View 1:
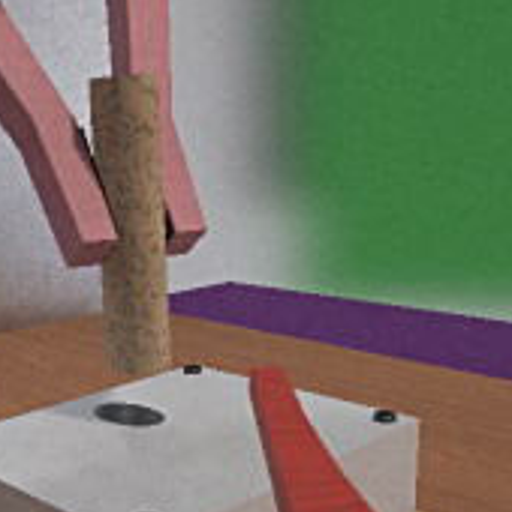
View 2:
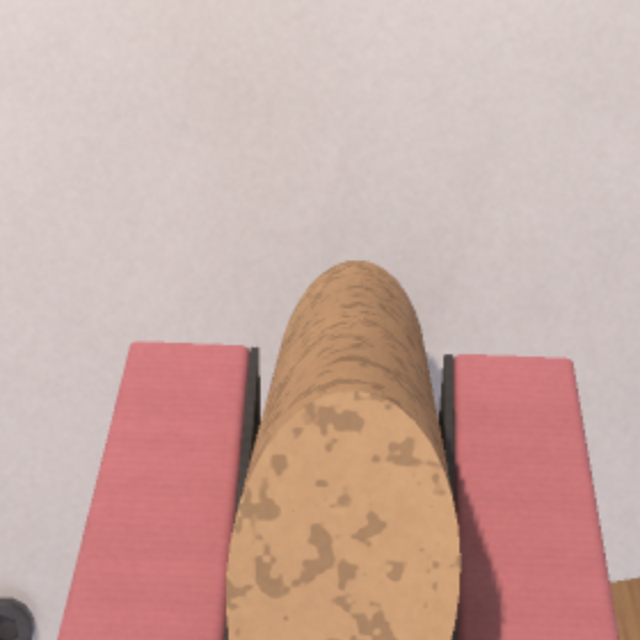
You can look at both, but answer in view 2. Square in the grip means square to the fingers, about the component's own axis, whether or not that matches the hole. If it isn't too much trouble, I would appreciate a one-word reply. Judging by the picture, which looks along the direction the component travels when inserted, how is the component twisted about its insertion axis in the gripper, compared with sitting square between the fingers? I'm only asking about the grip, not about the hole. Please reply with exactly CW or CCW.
CW
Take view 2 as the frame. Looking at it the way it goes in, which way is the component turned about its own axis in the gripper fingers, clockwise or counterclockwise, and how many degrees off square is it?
2° clockwise
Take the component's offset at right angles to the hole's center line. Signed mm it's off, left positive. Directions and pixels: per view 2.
0.8 mm
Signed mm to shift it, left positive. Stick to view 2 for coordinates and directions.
-0.8 mm
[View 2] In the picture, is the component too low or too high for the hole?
It's too high in the picture.
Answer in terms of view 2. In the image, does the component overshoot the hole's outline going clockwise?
Yes.
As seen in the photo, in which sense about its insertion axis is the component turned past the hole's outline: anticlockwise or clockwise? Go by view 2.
clockwise
